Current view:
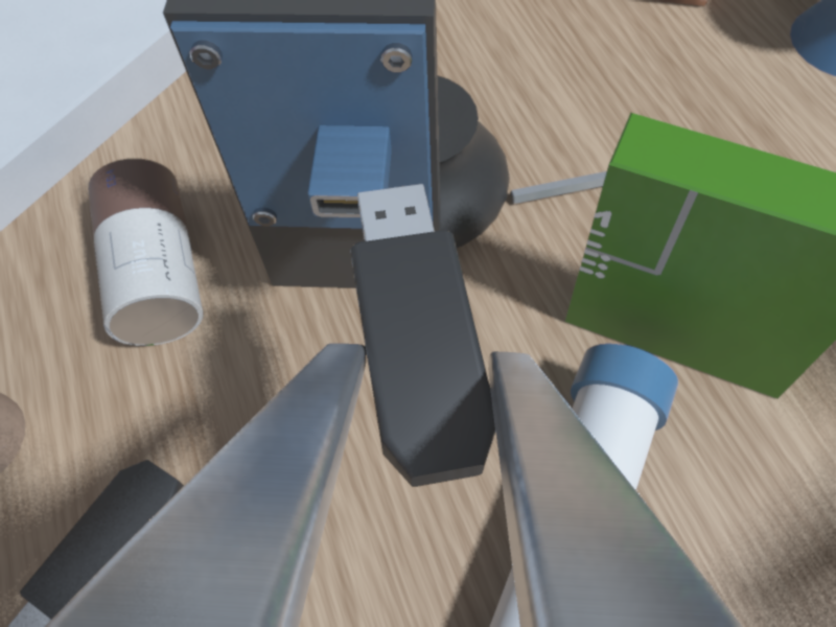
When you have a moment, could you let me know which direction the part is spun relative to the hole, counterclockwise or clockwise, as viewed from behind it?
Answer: Clockwise
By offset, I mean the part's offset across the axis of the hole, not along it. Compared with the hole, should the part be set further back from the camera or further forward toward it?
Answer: Further back
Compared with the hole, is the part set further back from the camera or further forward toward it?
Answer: Further forward
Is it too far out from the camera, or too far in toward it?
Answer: Too far in toward the camera, 18 mm.
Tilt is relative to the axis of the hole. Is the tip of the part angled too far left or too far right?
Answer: Too far left
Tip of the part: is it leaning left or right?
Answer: Left.
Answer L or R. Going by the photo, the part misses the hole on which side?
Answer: R
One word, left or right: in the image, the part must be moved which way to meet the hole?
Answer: left
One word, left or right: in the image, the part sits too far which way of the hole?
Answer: right
